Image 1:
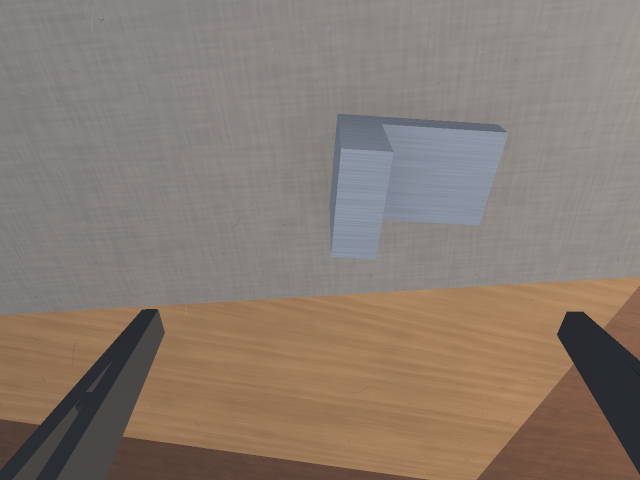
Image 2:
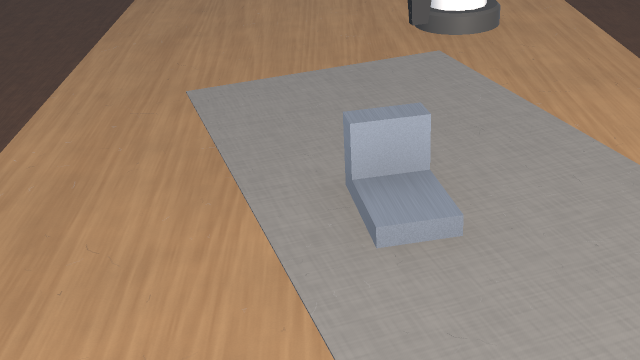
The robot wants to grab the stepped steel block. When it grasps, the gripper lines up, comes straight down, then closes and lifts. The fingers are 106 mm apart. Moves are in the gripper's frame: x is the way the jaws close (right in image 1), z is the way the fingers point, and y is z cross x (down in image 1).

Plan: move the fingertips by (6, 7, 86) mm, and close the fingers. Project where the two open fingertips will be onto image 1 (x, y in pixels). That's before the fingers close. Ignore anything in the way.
(241, 200) and (474, 201)

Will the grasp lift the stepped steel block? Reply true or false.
true
